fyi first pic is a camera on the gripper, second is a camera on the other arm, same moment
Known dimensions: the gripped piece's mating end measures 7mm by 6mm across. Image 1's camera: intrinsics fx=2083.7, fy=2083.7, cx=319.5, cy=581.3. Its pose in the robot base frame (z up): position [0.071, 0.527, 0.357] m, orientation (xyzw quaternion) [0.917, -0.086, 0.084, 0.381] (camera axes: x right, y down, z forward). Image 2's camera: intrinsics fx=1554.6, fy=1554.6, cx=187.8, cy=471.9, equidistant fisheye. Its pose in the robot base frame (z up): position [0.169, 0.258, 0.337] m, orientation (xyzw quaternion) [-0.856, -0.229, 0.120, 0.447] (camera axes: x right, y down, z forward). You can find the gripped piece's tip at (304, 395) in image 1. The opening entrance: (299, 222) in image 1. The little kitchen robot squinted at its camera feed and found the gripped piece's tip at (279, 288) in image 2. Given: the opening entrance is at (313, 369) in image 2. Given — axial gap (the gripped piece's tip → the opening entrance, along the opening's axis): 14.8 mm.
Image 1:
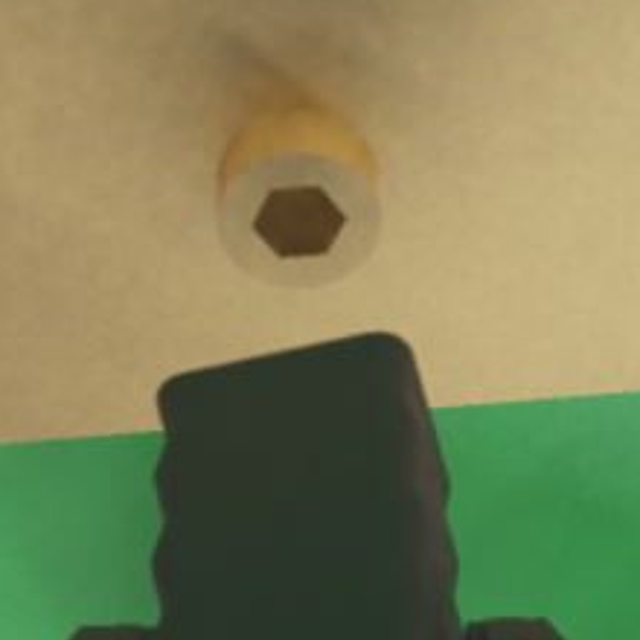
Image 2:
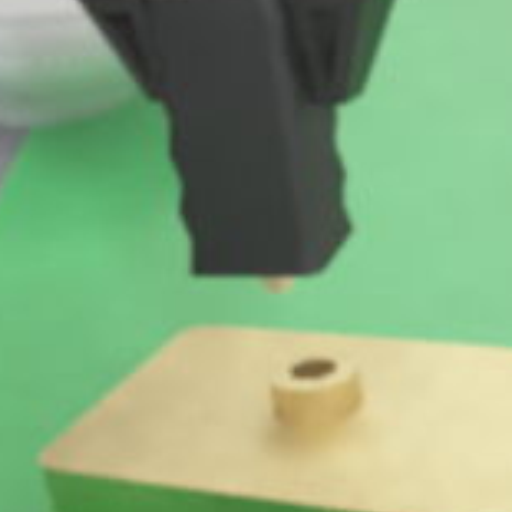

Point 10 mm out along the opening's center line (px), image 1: (300, 301)
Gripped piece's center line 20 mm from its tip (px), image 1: (312, 584)
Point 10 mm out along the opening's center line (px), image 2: (302, 305)
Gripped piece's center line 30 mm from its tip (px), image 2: (245, 77)
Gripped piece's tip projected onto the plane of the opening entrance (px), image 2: (295, 385)
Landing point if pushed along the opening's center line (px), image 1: (302, 275)
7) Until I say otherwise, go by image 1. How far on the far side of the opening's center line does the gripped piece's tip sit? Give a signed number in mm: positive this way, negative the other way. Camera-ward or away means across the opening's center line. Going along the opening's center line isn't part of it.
5.2
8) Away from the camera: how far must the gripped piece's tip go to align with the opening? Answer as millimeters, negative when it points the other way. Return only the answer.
-5.2
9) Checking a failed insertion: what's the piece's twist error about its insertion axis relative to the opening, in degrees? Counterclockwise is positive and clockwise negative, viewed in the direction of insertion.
8.8°
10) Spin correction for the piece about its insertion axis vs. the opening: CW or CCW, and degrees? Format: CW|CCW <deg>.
CW 8.8
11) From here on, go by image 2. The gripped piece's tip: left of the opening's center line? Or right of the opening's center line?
Left
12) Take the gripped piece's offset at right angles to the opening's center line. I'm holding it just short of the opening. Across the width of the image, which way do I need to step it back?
To the right.
